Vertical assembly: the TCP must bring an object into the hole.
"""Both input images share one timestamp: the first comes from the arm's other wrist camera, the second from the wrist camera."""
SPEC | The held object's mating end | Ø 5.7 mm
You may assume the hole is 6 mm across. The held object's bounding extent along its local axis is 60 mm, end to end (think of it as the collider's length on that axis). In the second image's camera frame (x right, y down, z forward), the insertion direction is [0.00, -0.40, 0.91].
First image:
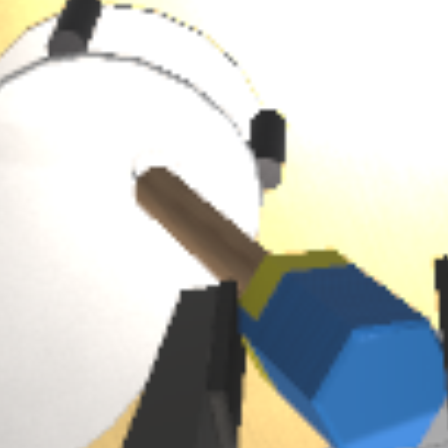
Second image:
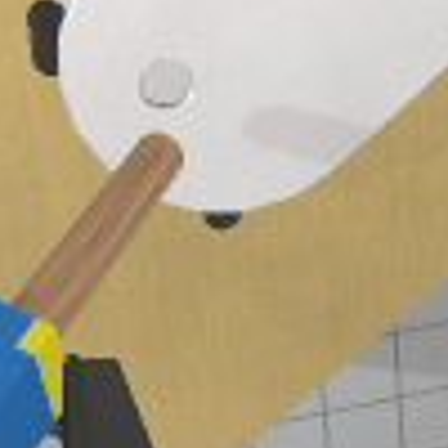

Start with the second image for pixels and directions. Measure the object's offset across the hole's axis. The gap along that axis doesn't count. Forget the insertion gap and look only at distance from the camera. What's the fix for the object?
Move it toward the camera.

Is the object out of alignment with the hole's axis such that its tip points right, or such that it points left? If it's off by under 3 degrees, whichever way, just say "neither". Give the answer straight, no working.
Right

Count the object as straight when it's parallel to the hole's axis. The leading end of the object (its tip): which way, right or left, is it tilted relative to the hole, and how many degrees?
Right, 27.5°

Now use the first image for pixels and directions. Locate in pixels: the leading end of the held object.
x=155, y=188

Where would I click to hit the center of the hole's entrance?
x=155, y=172

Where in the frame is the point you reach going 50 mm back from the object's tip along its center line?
x=338, y=348

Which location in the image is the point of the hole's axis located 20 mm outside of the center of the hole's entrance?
x=137, y=254

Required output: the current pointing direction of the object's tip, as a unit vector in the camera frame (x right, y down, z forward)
[-0.44, -0.21, 0.88]

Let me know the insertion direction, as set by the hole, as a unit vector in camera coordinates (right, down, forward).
[0.00, -0.40, 0.91]

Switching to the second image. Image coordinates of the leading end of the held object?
x=161, y=153

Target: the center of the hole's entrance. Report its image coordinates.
x=166, y=85

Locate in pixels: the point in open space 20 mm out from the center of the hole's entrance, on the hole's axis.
x=190, y=156

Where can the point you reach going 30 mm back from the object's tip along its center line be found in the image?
x=54, y=296

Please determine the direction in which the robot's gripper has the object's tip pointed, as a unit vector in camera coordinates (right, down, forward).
[0.45, -0.45, 0.77]

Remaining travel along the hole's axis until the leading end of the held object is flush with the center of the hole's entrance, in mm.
11.2 mm

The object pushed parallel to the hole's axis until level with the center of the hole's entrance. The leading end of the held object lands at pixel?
x=149, y=114

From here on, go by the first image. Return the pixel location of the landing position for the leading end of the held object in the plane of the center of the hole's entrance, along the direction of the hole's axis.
x=164, y=145
